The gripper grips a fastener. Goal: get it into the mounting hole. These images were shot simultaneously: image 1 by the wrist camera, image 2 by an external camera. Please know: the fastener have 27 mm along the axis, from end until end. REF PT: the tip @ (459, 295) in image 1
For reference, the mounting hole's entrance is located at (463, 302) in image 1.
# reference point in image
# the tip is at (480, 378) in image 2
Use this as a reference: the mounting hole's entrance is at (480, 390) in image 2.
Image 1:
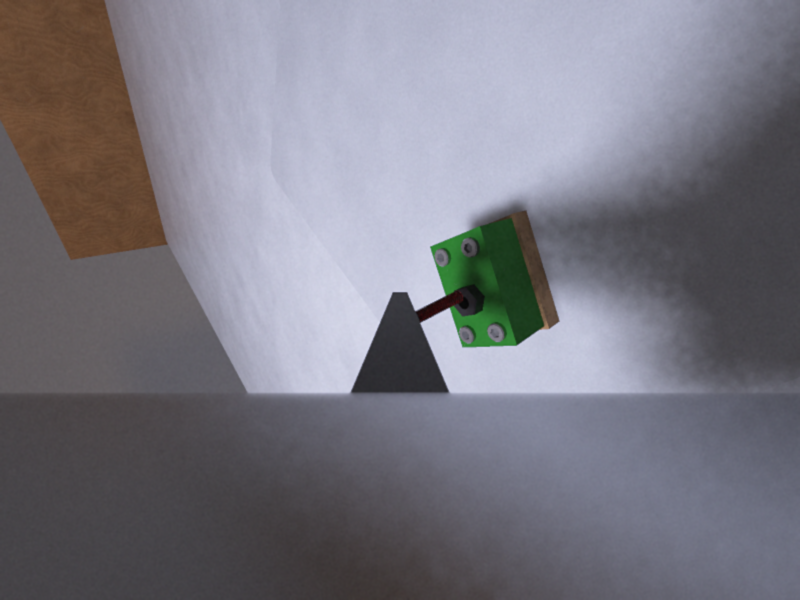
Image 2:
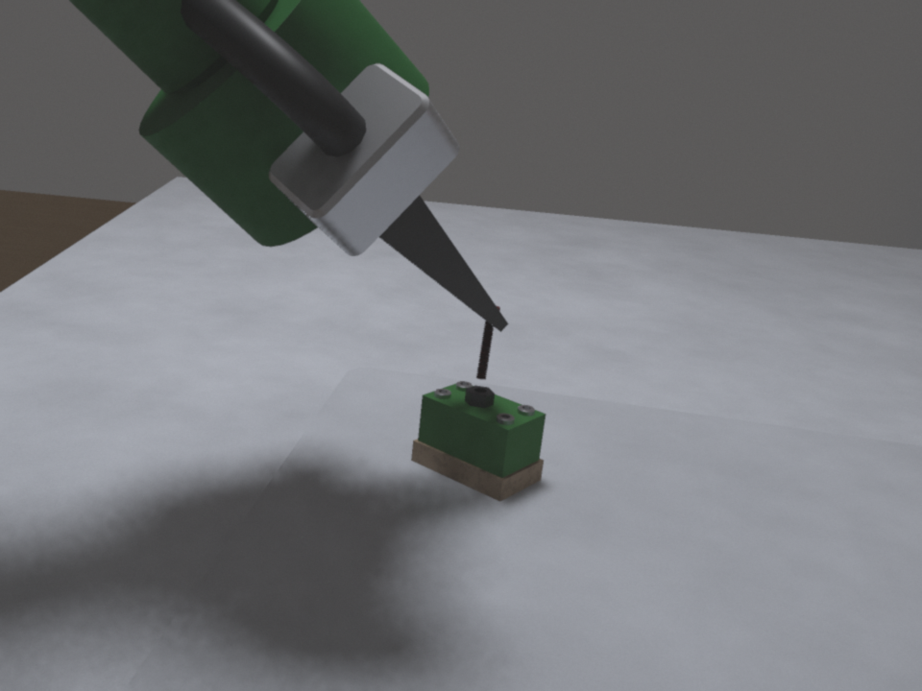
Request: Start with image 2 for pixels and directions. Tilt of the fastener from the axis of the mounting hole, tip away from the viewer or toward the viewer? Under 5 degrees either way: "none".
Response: toward

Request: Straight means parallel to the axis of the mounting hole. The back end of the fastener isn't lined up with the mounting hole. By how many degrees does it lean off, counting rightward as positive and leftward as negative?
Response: +2°

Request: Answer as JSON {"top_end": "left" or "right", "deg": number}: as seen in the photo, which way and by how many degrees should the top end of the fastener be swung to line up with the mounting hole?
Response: {"top_end": "left", "deg": 2}

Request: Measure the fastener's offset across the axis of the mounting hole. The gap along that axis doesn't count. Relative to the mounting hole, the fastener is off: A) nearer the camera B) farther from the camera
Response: A

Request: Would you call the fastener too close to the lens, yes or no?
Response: Yes

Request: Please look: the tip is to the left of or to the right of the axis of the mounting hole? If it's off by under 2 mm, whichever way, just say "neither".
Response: neither

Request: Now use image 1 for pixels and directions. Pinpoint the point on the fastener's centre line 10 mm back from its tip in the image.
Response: (435, 308)

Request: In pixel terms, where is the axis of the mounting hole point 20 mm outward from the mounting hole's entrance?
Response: (422, 321)

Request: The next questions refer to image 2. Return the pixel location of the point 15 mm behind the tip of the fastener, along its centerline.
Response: (487, 339)

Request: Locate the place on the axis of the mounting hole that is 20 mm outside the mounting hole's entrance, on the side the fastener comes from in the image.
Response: (486, 340)

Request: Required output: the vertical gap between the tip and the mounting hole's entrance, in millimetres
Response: 7

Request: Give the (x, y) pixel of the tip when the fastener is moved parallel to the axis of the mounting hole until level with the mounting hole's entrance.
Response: (478, 396)

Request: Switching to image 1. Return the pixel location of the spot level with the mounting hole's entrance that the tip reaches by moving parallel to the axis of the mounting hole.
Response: (473, 289)

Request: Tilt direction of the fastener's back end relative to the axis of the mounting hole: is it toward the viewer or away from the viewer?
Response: away

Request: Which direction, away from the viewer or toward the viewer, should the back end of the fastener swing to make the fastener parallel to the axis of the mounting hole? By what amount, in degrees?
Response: 10 degrees toward
